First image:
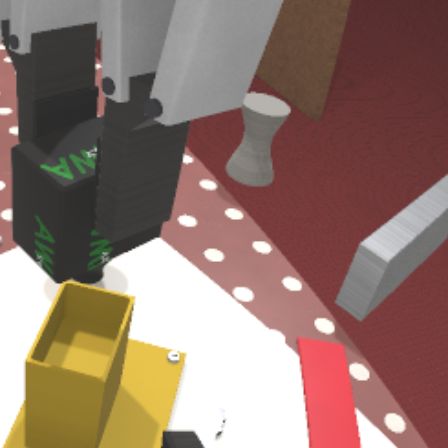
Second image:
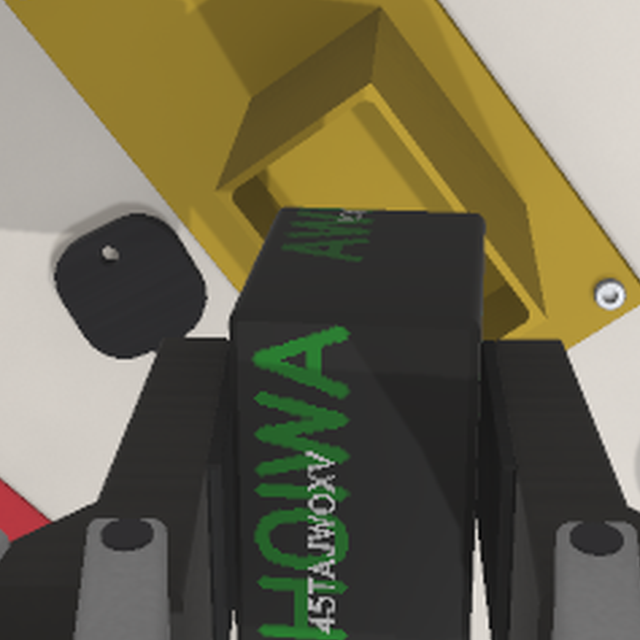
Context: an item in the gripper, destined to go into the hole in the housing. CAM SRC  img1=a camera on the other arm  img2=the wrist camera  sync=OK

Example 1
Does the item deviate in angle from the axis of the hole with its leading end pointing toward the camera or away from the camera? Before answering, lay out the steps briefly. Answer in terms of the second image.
Leading end at (379, 366)
30 mm back along its center line: (357, 475)
If it were straight, that would be at (371, 483)
The difference has a component of 7.2 px toward the camera
At about 8.08 px/mm, that's 7.2 / 8.08 = 0.9 mm
Its tail end leans asin(0.9 / 30) = 2° that way, so its leading end points away from the camera
=> Away
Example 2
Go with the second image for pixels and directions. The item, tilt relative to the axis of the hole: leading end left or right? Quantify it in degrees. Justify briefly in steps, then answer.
Leading end at (379, 366)
30 mm back along its center line: (357, 475)
If it were straight, that would be at (371, 483)
The difference has a component of 14.8 px left
At about 9.17 px/mm, that's 14.8 / 9.17 = 1.6 mm
Its tail end leans asin(1.6 / 30) = 3° that way, so its leading end points right
=> 3 degrees right
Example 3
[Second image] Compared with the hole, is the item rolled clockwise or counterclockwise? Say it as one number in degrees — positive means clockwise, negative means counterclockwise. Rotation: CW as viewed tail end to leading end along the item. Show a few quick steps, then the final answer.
Across its leading end, its midline runs from (286, 362) to (473, 370)
Matched to the hole, that would run from (305, 413) to (456, 318)
So it's rolled about 36° clockwise
=> 36
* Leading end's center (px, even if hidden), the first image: (87, 238)
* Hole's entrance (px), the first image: (83, 326)
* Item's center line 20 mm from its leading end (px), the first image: (91, 189)
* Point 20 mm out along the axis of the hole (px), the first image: (86, 286)
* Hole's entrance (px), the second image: (382, 256)
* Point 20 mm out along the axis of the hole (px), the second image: (378, 308)
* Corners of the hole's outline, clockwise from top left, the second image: (227, 194), (368, 95), (534, 317), (394, 405)
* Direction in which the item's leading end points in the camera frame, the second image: [0.12, -0.32, 0.94]
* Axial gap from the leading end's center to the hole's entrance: 41.1 mm
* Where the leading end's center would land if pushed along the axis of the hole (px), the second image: (386, 250)
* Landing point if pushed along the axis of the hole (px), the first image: (79, 326)
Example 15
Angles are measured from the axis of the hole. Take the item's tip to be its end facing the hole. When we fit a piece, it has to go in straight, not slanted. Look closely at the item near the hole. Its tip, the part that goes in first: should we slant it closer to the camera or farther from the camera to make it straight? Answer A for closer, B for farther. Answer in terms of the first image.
A
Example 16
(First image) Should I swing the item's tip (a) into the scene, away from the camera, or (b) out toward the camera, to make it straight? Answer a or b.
b
